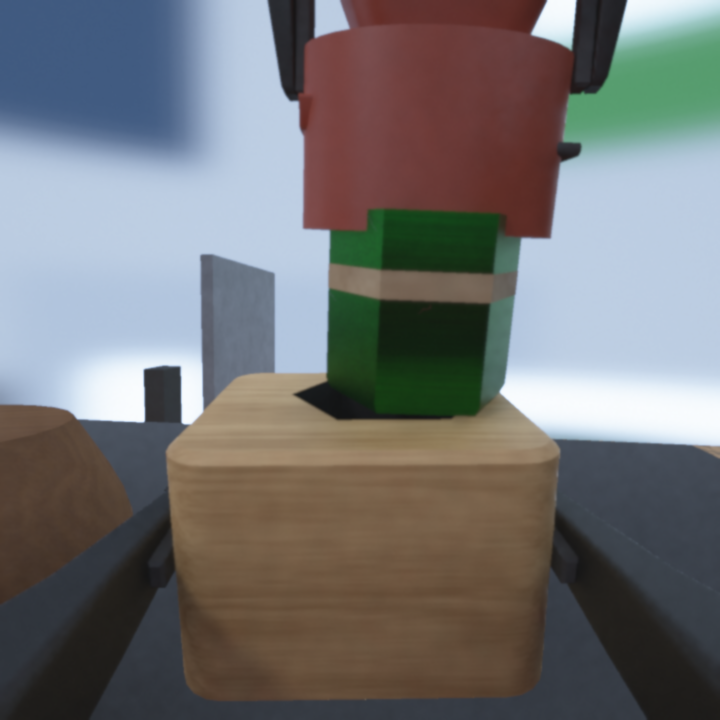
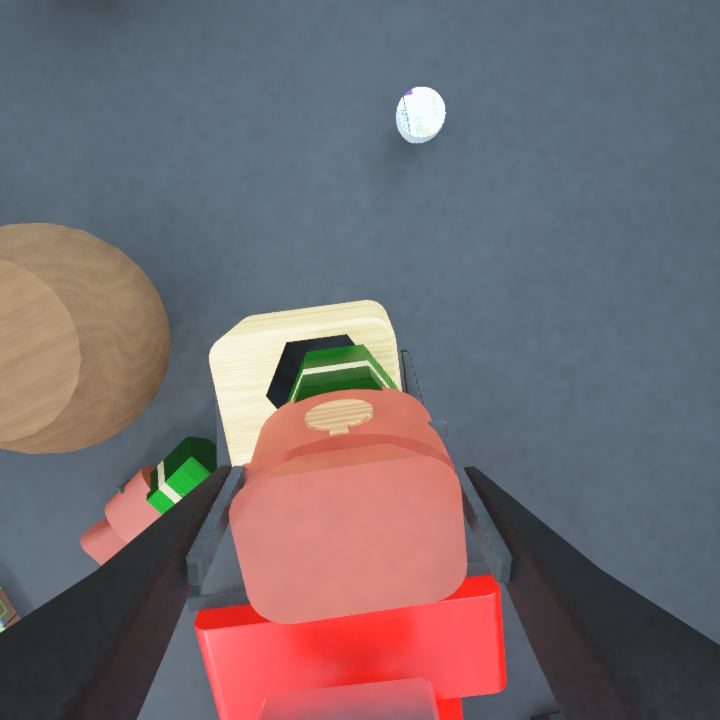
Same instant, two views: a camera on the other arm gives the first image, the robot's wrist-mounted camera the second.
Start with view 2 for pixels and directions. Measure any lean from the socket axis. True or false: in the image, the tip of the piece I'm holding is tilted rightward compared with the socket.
False
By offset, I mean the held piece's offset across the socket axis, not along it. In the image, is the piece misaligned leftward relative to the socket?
No
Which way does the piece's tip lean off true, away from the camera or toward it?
Toward
